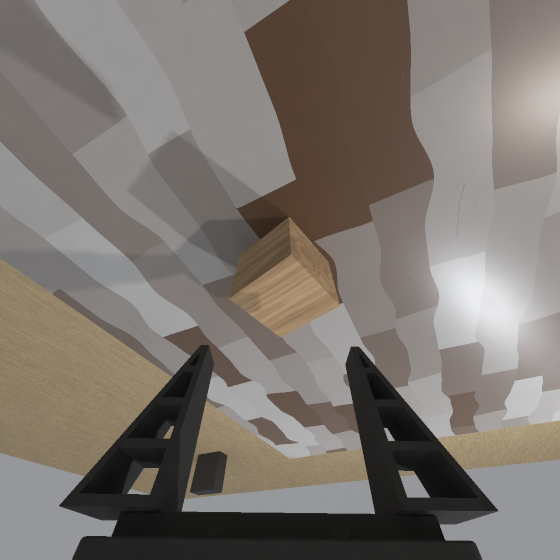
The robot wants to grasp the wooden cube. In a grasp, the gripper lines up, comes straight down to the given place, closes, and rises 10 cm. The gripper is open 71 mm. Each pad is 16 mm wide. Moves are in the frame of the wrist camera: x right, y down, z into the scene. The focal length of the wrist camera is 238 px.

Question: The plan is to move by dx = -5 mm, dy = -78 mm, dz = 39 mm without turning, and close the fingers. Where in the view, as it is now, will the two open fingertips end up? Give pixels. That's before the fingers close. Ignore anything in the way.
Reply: [220, 223] and [323, 224]

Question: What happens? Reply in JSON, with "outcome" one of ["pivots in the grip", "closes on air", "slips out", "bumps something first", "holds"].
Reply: {"outcome": "slips out"}
